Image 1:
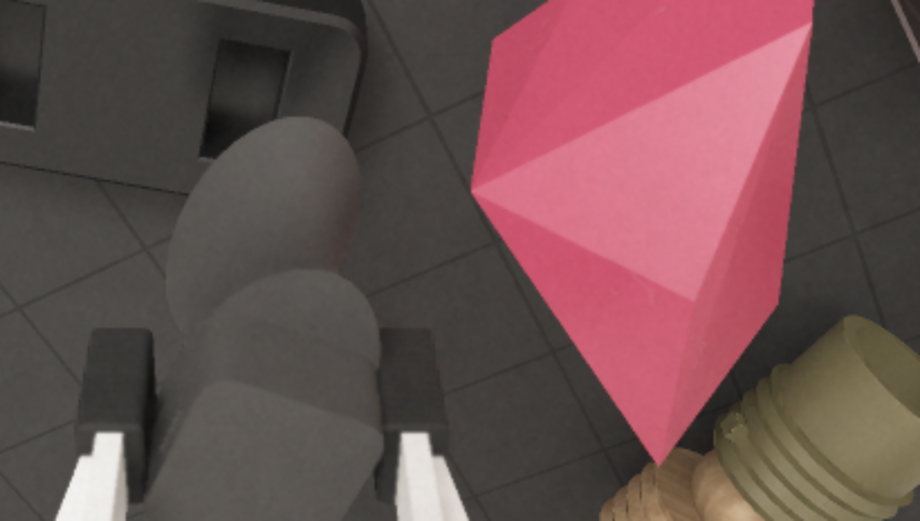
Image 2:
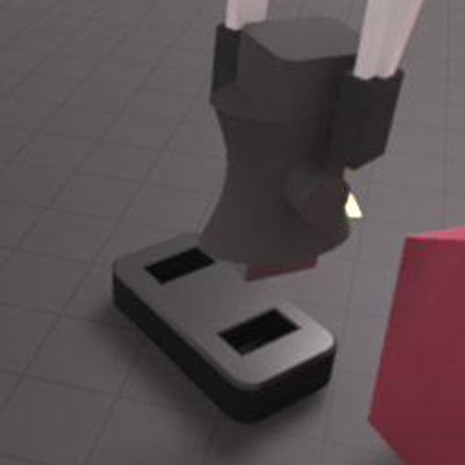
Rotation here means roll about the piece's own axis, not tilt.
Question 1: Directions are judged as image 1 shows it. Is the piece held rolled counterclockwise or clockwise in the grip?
Clockwise
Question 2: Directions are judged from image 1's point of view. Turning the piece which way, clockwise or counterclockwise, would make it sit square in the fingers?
Counterclockwise
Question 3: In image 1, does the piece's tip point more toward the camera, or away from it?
Away
